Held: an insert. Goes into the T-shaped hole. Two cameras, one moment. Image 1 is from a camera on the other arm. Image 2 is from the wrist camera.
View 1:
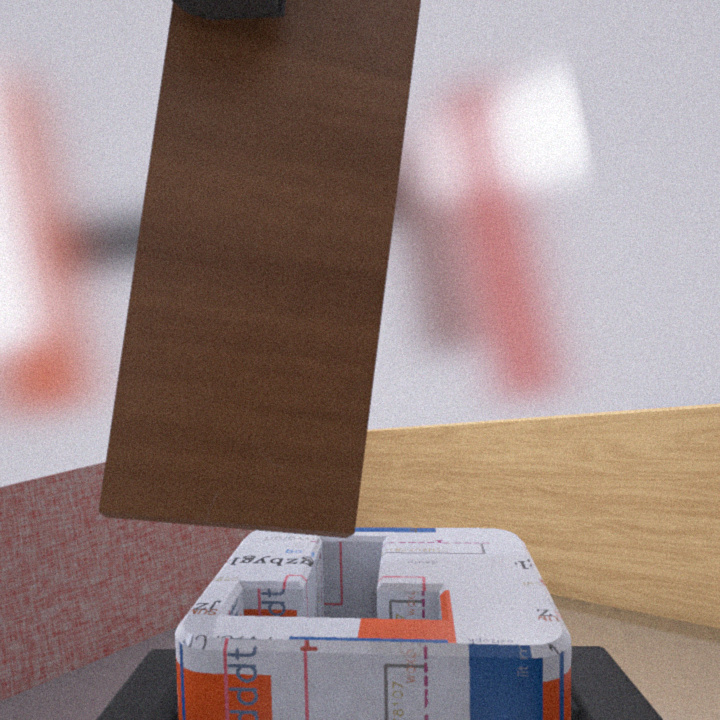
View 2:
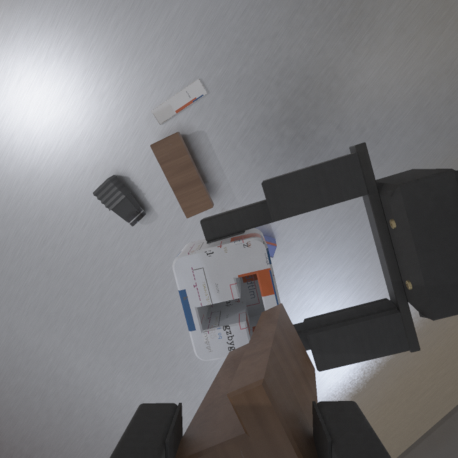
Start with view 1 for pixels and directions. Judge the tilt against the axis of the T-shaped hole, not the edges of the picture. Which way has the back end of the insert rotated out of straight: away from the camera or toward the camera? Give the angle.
Away from the camera, 6°
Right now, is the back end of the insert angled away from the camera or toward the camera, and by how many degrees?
Away from the camera, 6 degrees
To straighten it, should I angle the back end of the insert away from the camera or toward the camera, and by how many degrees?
Toward the camera, 6 degrees
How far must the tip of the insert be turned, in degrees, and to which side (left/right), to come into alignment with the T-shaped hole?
9 degrees, right
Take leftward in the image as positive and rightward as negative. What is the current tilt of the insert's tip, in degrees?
9°
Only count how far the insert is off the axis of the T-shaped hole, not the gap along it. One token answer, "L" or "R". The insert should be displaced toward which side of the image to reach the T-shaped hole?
R
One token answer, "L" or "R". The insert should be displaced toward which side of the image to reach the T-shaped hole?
R
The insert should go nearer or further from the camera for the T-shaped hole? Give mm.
Further, 11.0 mm.
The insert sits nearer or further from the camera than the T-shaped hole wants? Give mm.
Nearer, 11.0 mm.
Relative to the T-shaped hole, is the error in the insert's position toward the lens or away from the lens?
Toward the lens
